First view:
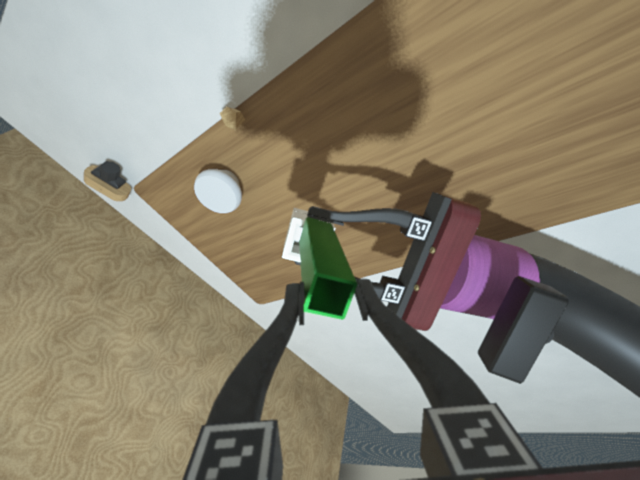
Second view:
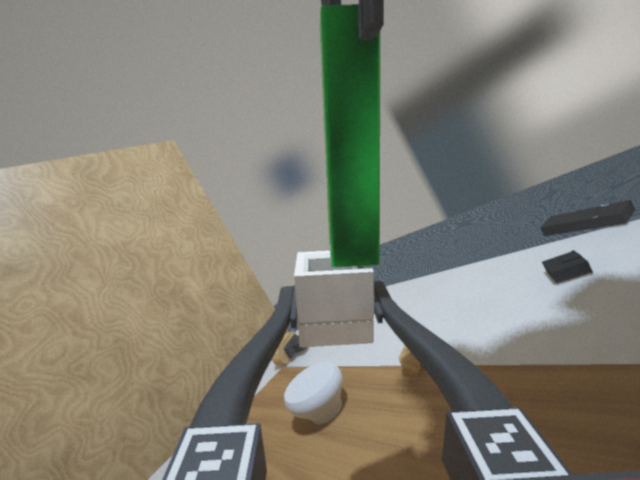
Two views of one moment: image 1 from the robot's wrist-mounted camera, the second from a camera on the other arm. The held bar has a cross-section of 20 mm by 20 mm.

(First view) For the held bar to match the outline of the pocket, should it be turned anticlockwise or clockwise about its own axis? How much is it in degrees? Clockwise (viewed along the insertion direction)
1° anticlockwise
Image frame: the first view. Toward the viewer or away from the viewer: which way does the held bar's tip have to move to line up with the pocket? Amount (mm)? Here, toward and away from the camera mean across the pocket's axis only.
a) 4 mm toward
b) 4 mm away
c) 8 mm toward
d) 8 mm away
d
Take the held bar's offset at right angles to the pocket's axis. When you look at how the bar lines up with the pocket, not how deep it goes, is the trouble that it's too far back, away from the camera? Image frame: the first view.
No
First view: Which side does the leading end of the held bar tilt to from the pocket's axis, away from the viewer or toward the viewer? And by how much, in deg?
1° toward
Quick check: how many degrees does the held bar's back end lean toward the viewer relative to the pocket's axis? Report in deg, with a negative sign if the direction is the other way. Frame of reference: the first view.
-1
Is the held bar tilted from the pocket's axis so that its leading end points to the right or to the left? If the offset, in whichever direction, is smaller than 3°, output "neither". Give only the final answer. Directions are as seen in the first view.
neither
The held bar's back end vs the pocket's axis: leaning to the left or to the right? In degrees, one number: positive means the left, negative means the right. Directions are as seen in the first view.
-1
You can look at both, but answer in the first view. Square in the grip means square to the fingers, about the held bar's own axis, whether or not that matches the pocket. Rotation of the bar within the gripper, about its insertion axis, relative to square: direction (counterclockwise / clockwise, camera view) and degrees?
clockwise, 20°
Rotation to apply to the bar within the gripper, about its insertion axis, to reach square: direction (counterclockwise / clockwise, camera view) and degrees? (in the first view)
counterclockwise, 20°
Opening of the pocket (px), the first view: (308, 243)
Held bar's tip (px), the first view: (315, 233)
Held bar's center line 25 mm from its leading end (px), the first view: (318, 245)
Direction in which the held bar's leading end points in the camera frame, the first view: [-0.08, -0.33, 0.94]
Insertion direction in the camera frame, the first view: [-0.06, -0.32, 0.94]
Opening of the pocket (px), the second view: (331, 261)
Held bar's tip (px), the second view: (353, 258)
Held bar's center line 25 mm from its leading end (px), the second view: (351, 201)
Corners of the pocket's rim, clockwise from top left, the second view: (307, 255), (352, 252), (359, 267), (307, 270)
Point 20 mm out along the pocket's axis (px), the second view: (329, 217)
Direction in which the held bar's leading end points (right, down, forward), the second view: [0.05, 0.96, 0.28]
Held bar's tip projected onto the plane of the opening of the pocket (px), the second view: (353, 261)
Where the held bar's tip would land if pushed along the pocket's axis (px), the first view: (315, 232)
